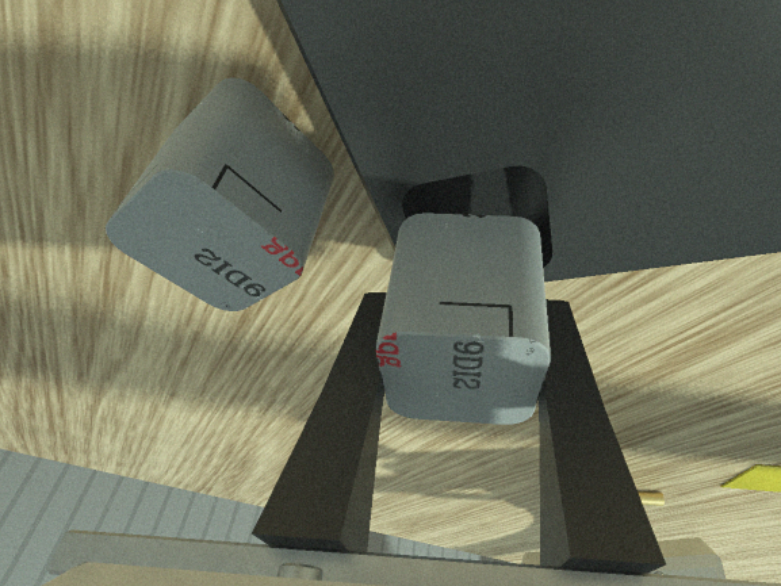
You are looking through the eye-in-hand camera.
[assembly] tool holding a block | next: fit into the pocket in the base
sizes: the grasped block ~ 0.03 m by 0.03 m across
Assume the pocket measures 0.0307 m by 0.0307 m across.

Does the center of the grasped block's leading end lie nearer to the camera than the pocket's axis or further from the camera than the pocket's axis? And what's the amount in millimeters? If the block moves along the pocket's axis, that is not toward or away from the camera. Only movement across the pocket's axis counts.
Further, 5.3 mm
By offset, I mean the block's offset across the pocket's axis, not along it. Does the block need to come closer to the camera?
Yes.
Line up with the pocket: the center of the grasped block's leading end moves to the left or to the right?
Right
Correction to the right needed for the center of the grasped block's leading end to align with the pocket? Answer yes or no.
Yes
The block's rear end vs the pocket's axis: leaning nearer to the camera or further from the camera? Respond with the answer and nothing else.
Nearer
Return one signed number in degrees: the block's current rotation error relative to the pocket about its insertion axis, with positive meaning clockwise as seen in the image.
14.4
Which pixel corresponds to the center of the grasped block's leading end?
(467, 267)
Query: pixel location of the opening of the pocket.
(480, 232)
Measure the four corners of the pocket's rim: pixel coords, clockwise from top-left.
(393, 189), (543, 159), (554, 270), (433, 286)
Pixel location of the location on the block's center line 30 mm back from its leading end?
(461, 378)
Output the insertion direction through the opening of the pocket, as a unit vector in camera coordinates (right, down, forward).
[0.07, -0.82, 0.57]
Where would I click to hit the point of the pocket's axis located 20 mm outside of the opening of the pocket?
(478, 300)
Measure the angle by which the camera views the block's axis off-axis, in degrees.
43.6°
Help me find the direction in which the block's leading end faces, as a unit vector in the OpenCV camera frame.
[0.08, -0.79, 0.60]
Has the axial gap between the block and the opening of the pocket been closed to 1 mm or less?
No
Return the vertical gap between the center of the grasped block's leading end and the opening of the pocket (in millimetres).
5.9 mm
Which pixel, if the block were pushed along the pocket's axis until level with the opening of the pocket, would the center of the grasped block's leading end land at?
(468, 249)
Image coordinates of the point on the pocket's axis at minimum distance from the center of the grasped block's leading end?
(479, 251)
